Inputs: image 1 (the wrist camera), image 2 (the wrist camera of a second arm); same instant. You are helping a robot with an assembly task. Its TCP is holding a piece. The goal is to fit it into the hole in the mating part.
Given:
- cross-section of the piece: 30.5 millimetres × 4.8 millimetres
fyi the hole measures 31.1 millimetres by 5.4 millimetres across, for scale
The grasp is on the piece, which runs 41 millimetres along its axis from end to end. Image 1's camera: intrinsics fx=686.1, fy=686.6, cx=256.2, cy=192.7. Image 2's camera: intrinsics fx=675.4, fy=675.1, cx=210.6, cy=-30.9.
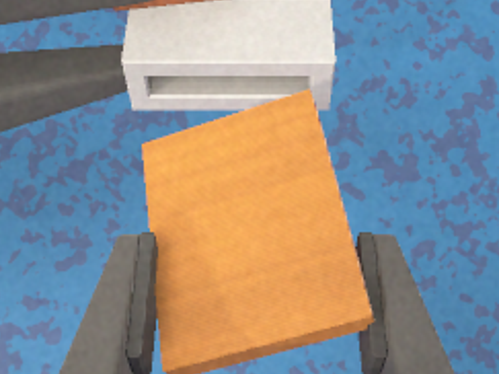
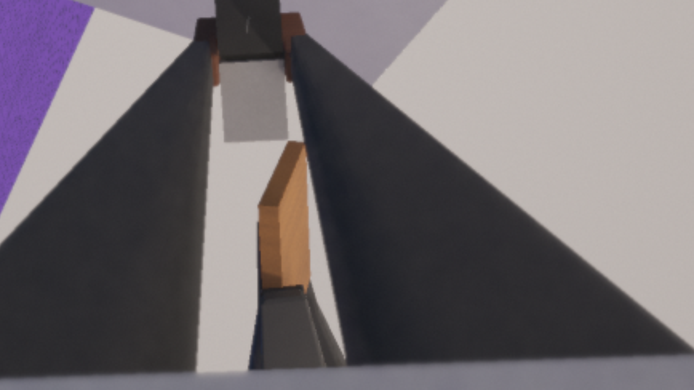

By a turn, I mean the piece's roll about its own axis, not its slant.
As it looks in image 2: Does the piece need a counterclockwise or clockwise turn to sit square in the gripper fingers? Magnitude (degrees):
17° counterclockwise
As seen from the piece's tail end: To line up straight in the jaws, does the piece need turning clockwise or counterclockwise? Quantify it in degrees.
17° clockwise
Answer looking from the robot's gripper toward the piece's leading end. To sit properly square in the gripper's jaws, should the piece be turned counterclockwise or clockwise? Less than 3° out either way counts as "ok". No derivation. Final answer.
clockwise
